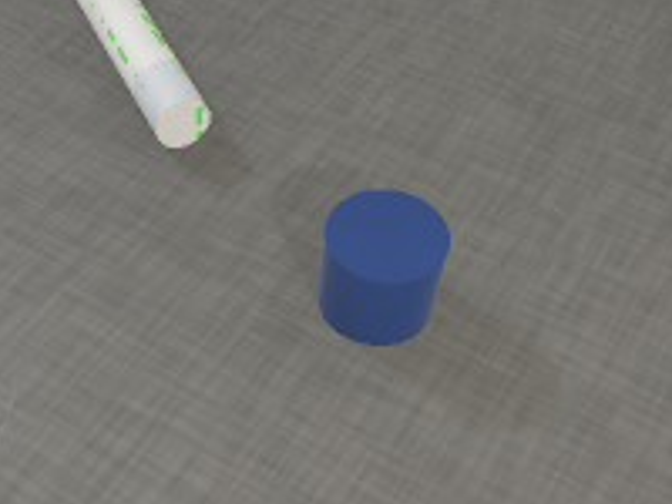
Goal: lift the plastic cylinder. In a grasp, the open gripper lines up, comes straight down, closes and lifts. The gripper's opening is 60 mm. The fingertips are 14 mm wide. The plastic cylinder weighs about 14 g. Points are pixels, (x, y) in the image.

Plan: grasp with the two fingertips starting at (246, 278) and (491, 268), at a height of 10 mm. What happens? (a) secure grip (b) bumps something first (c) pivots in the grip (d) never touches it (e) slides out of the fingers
a
